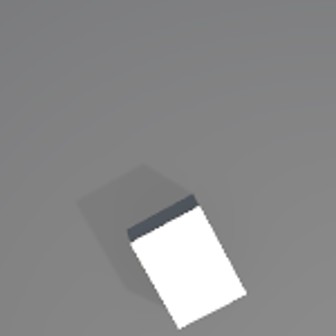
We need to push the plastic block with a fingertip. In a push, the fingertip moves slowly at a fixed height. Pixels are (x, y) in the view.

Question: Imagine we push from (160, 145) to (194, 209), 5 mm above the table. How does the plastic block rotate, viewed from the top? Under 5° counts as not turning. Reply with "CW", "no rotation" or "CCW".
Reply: CW
